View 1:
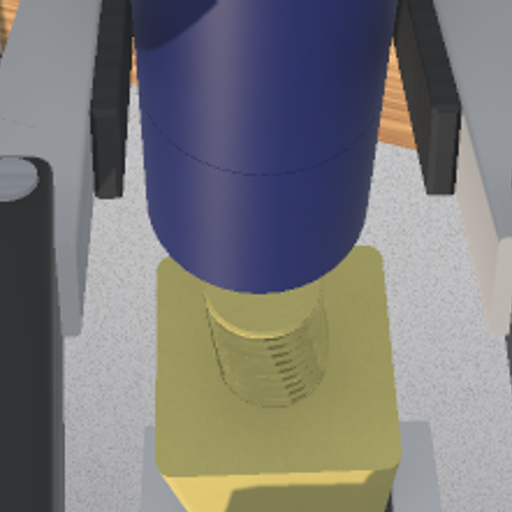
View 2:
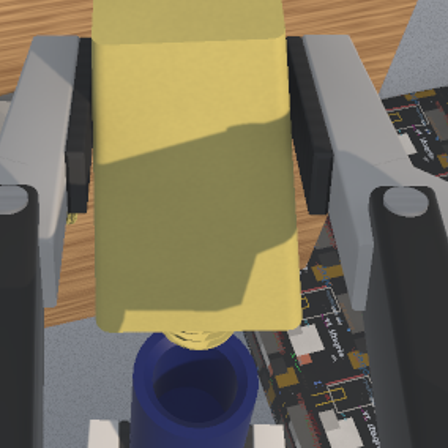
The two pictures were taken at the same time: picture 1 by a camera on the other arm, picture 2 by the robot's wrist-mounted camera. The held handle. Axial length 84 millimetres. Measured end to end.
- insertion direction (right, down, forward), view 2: [0.00, 0.68, 0.73]
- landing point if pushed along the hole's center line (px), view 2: (189, 369)
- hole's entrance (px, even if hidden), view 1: (256, 193)
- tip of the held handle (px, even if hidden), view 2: (197, 313)
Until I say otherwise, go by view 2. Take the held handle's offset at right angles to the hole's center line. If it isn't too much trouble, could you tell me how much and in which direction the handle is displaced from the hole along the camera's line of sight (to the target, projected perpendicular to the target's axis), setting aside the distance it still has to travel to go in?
1.3 mm away from the camera
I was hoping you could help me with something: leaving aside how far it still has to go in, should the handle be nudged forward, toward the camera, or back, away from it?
forward
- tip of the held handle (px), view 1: (261, 279)
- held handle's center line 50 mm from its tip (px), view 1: (283, 429)
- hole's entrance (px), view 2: (195, 377)
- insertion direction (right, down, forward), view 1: [-0.04, -0.64, -0.76]
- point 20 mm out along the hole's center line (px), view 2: (202, 329)
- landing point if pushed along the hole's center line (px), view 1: (265, 182)
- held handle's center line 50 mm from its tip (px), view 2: (191, 144)
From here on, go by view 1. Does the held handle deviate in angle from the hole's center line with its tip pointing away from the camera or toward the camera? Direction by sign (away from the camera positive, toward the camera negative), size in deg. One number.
-1
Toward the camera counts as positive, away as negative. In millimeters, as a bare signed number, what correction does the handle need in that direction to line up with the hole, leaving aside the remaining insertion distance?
1.6
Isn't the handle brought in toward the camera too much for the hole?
No
